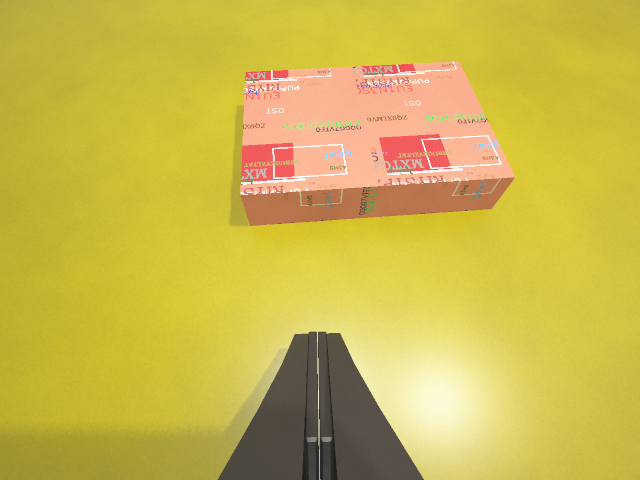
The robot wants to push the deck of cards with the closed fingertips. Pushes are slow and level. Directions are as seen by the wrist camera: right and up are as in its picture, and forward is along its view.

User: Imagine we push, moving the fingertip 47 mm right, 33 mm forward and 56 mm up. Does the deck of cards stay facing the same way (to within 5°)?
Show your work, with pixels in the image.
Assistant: The push goes from [317, 356] to [446, 172].
In the image, it goes mostly up.
The center of mass is at [362, 137]. Projected to the push's height, it's at [362, 142].
The push's line passes right of the center of mass.
Pushing up, right of the center of mass, turns it counterclockwise.
Answer: No
